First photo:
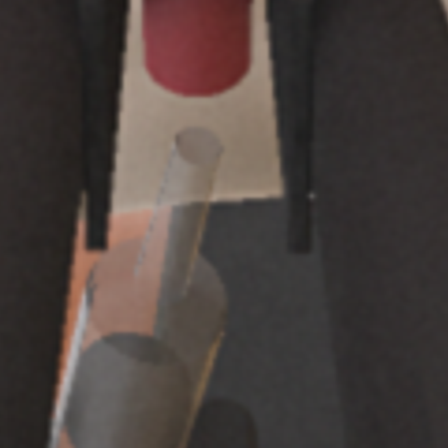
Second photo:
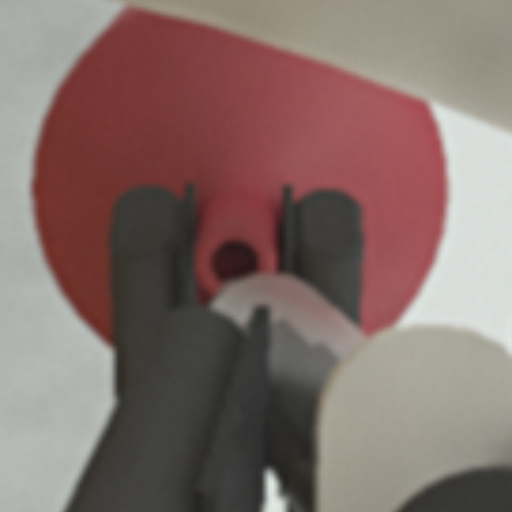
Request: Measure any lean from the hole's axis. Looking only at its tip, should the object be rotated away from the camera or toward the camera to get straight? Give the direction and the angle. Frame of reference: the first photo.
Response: Away from the camera, 4.1°

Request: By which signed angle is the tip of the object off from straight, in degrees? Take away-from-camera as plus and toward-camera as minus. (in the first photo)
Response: -4.1°

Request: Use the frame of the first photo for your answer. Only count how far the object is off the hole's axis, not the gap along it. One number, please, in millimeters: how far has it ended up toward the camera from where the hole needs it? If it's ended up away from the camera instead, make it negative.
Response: +2.3 mm

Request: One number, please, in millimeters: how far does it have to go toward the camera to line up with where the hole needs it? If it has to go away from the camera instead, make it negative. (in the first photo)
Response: -2.3 mm

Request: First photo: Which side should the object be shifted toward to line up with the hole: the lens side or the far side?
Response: the far side

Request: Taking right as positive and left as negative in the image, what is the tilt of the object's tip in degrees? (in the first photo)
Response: 9.9°
